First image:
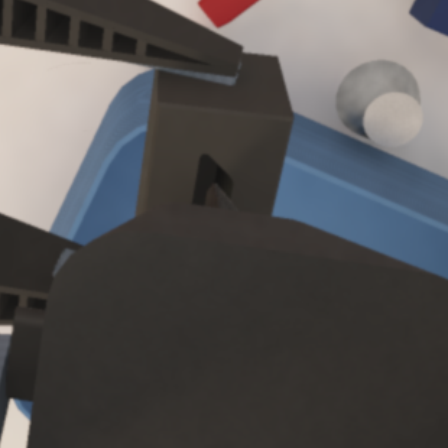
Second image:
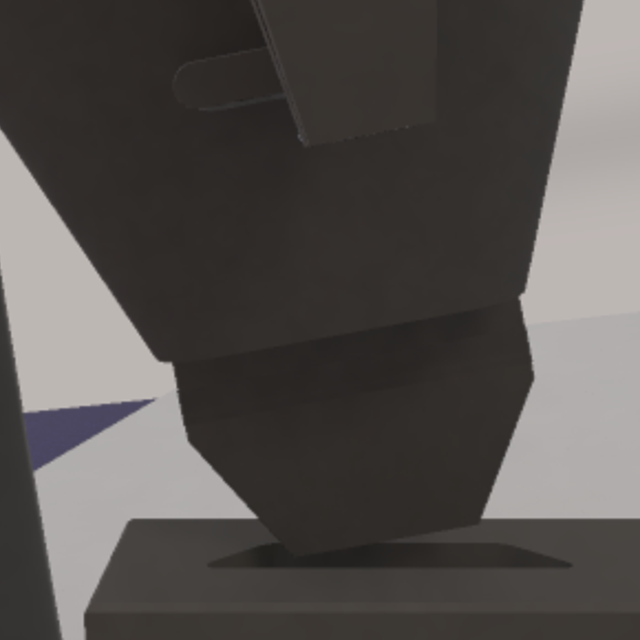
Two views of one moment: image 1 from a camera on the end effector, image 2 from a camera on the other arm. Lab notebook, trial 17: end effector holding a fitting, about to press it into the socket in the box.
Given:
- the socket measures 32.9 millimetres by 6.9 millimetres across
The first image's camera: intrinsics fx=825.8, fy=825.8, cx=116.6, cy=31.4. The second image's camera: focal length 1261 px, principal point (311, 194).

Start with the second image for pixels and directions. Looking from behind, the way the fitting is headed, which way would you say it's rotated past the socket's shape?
Clockwise.

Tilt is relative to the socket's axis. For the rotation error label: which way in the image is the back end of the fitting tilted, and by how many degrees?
Left, 11°

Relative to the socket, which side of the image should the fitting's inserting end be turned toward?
Left
